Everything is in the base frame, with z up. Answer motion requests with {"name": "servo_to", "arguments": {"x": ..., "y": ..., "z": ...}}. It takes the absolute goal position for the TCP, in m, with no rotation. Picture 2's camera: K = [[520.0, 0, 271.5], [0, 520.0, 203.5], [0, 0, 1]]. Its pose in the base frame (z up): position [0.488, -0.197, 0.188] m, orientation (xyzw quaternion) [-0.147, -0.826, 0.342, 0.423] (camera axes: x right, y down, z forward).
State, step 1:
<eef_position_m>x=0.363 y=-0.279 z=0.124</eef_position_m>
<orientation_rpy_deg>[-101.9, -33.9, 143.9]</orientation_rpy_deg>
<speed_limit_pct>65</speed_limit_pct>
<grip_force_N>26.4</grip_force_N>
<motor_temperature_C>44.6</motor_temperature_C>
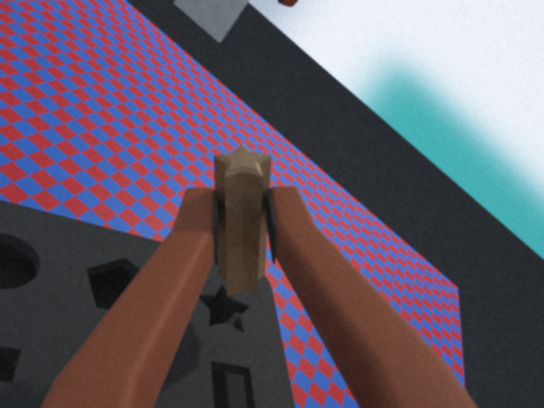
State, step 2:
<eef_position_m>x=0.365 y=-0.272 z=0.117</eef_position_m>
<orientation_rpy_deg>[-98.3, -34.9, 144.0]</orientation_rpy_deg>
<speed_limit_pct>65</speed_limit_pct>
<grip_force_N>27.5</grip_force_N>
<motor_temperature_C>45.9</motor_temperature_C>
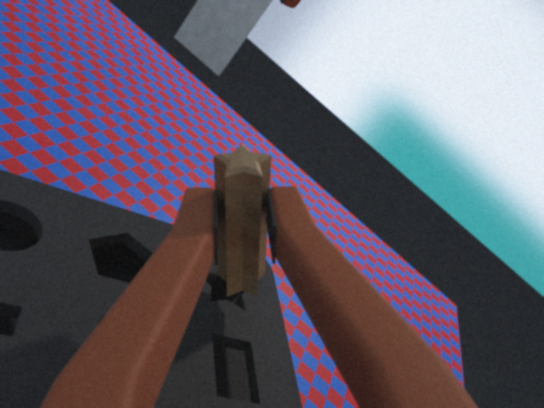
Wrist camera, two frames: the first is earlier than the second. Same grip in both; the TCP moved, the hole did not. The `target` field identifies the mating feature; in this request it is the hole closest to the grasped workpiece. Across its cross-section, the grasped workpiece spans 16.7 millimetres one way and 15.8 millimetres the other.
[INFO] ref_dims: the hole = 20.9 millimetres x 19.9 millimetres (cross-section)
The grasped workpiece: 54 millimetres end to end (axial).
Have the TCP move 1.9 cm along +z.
{"name": "servo_to", "arguments": {"x": 0.365, "y": -0.272, "z": 0.136}}
